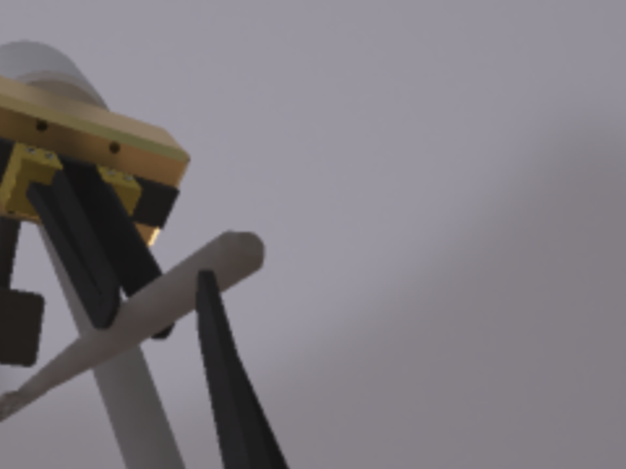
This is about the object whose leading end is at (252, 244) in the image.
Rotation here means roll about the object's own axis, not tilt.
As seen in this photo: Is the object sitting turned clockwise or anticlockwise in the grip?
anticlockwise

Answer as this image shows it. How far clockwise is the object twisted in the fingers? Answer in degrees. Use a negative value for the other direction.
-17
